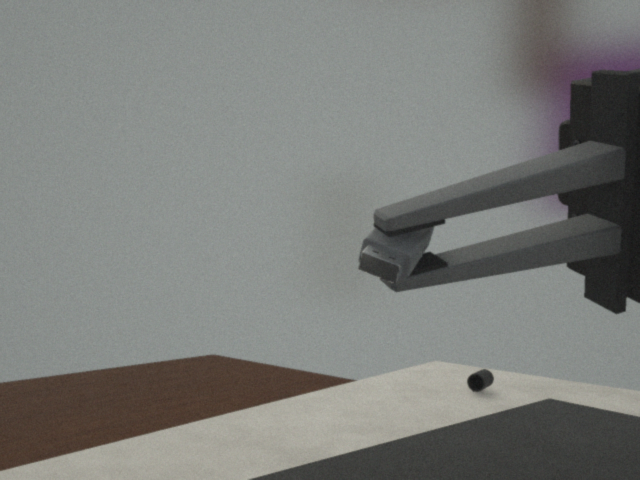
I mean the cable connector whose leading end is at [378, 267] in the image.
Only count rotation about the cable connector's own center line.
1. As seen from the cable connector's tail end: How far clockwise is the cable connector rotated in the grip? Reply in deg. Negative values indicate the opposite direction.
-19.0

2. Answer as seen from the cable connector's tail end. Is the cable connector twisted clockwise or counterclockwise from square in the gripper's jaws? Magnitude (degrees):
19.0° counterclockwise
